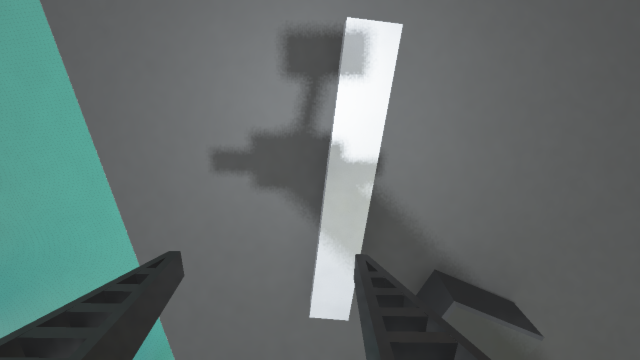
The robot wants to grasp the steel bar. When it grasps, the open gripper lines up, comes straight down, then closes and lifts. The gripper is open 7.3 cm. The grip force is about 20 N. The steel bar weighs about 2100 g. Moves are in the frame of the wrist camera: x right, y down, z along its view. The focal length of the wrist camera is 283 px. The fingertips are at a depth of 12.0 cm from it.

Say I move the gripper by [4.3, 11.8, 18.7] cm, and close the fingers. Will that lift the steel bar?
No

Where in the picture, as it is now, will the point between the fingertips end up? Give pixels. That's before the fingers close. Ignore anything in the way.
[339, 321]
